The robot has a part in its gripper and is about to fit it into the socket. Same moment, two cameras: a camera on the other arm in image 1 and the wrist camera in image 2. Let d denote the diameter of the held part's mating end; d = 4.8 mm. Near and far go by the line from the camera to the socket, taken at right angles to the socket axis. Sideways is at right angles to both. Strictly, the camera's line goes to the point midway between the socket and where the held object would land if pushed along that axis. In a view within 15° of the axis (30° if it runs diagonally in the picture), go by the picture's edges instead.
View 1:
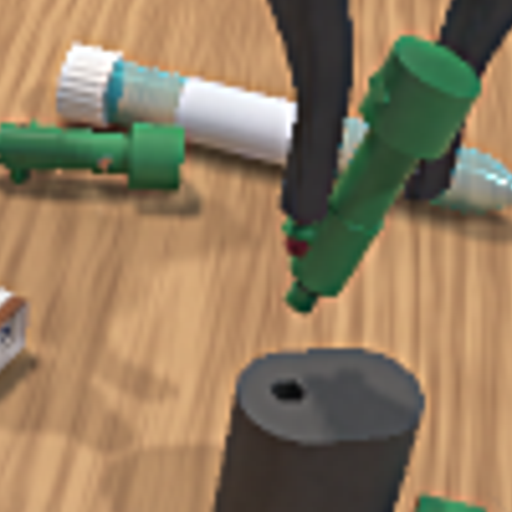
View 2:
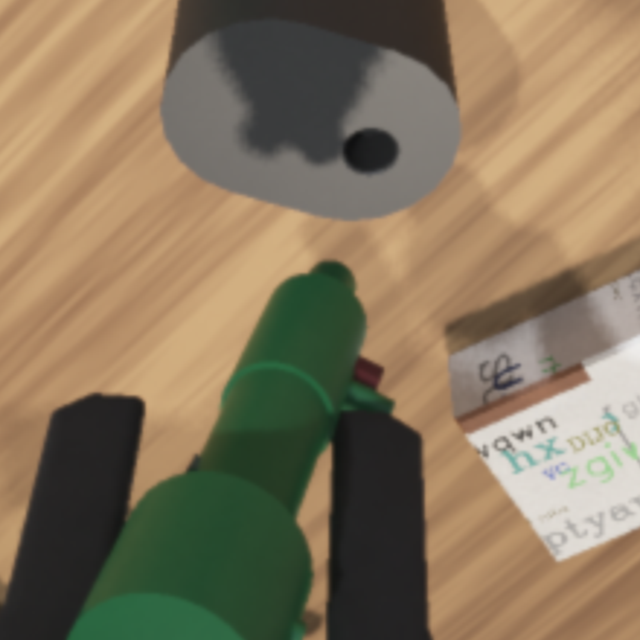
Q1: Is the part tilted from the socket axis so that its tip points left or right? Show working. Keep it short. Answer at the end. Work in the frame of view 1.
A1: Tip at [298, 304]
30 mm back along its center line: [388, 152]
If it were straight, that would be at [328, 136]
The difference has a component of 62.1 px right
At about 6.93 px/mm, that's 62.1 / 6.93 = 9.0 mm
Its rear end leans asin(9.0 / 30) = 17° that way, so its tip points left
Answer: left
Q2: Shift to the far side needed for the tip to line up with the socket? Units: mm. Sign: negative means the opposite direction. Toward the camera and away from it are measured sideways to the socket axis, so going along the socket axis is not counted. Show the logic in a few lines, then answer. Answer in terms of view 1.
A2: View 1: tip at [298, 304], socket at [288, 390]
View 2: tip at [332, 281], socket at [370, 151]
Let g be the gap along the axis, d the offset away from view 1's camera, and s the offset to the right in view 1
s ≈ -1.2 mm
In view 1 it looks 13.2 mm out along the axis: 0.77 g + 0.64 d = 13.2
In view 2 it looks -4.1 mm across the axis (right is positive): -0.73 d - 0.69 s = -4.1
Solving: g = 11.5 mm, d = 6.8 mm
Answer: -6.8
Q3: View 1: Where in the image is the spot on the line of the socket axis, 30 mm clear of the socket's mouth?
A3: [320, 230]
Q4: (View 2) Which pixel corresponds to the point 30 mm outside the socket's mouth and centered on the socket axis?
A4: [381, 393]
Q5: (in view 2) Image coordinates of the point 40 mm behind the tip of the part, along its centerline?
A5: [193, 619]
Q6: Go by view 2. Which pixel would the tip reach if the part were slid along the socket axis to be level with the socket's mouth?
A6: [331, 198]
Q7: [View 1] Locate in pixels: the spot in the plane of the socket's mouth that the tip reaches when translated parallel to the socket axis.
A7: [286, 361]
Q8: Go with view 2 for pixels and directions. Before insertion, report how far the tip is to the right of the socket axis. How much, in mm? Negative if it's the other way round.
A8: -4.0
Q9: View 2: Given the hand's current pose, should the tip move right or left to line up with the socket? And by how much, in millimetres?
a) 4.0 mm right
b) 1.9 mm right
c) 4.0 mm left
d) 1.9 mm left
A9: a
